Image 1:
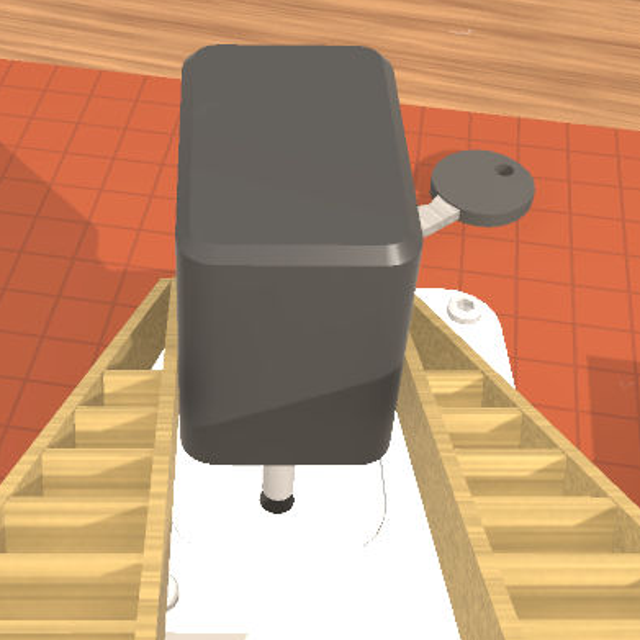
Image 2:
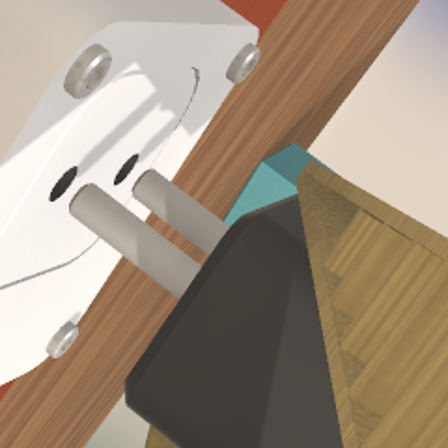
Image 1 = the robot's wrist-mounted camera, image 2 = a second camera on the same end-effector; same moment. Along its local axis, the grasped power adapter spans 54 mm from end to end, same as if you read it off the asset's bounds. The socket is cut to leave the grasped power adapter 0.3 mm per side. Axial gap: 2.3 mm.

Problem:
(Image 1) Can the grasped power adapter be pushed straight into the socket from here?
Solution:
Yes. It's lined up and straight, so slide it straight in.
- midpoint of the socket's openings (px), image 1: (274, 446)
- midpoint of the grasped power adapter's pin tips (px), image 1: (275, 436)
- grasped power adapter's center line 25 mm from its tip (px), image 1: (282, 315)
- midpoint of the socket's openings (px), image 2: (96, 176)
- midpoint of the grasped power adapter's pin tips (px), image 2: (111, 188)
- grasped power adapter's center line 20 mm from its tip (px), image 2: (243, 290)
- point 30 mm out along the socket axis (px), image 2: (297, 329)
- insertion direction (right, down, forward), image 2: [-0.78, -0.60, 0.17]
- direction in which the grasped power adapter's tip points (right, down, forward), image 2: [-0.78, -0.60, 0.17]
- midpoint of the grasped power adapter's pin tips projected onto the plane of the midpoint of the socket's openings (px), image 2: (96, 176)
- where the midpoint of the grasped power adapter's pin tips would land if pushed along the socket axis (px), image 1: (275, 446)
